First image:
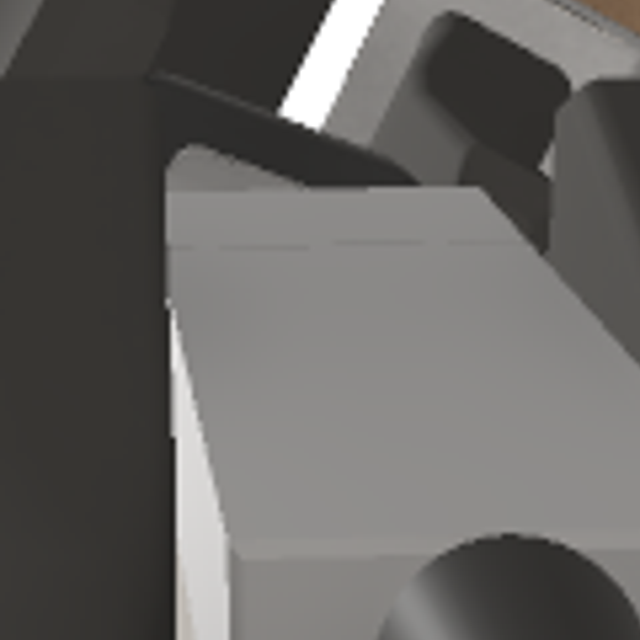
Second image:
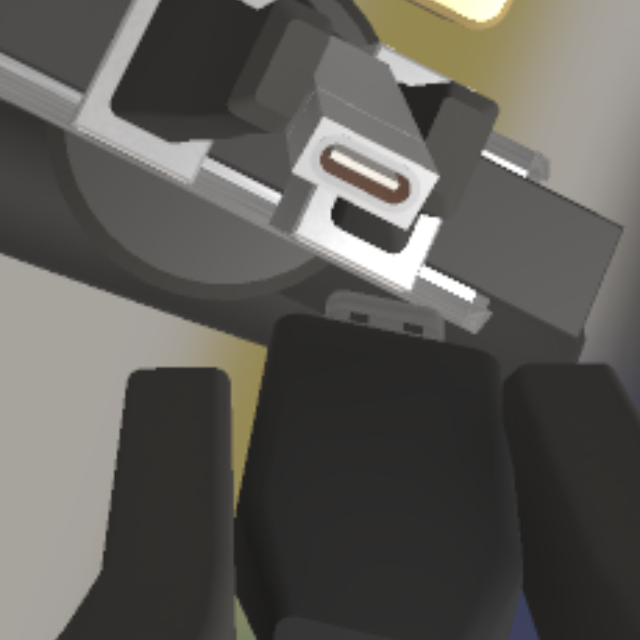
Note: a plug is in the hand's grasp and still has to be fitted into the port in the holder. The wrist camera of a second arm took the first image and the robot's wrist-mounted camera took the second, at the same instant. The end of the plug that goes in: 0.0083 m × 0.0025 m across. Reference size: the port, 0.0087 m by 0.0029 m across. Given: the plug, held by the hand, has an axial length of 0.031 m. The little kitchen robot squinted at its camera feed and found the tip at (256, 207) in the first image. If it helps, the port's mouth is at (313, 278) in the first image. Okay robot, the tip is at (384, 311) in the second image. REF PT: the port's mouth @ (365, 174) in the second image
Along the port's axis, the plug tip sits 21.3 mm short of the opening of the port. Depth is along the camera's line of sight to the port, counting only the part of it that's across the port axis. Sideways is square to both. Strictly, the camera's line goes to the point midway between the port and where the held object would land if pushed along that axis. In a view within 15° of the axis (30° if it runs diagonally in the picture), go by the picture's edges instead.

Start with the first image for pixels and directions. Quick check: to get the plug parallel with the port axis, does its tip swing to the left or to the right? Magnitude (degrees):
1° right
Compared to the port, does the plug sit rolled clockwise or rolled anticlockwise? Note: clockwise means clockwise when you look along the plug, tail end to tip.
anticlockwise
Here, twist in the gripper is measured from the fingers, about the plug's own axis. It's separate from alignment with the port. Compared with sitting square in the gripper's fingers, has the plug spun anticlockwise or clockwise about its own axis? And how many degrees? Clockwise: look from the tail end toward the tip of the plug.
8° clockwise
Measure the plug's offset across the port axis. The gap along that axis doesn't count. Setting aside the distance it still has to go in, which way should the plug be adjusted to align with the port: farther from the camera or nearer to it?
Nearer
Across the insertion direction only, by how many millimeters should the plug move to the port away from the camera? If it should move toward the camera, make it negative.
-2 mm
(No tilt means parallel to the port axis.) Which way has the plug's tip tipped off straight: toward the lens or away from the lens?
Toward the lens, by 10°.
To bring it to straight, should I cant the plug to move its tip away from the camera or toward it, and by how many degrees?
Tip away from the camera, 10°
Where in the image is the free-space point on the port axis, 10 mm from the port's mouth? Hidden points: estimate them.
(282, 213)
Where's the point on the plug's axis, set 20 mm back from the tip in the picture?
(256, 182)
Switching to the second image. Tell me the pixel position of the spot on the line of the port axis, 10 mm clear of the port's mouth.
(379, 221)
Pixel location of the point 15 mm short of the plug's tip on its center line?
(377, 452)
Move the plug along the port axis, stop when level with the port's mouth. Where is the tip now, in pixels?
(353, 194)
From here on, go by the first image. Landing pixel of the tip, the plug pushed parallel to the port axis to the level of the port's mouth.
(316, 344)
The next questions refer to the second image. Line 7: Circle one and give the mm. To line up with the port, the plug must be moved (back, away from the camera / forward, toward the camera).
Forward, toward the camera, 2 mm
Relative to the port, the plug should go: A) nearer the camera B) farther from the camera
A
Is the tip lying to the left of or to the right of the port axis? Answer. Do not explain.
left
